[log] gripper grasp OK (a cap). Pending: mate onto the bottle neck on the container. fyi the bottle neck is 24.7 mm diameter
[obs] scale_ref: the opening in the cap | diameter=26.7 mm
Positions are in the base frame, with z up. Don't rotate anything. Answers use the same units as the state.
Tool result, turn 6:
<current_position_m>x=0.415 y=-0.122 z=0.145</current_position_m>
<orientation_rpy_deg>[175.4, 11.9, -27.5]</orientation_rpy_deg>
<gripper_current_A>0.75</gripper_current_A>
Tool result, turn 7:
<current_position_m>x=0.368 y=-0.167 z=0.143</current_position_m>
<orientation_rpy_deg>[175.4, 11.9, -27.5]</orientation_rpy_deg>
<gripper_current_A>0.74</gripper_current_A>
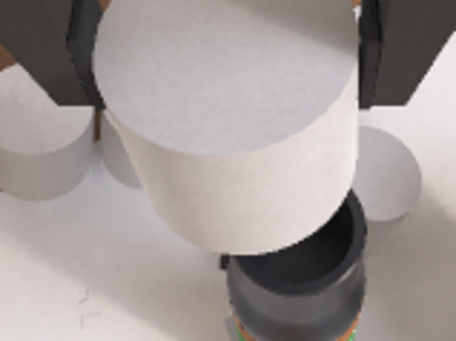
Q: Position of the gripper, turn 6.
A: x=0.415 y=-0.122 z=0.145
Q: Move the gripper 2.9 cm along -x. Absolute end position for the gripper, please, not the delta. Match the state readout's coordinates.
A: x=0.339 y=-0.167 z=0.143
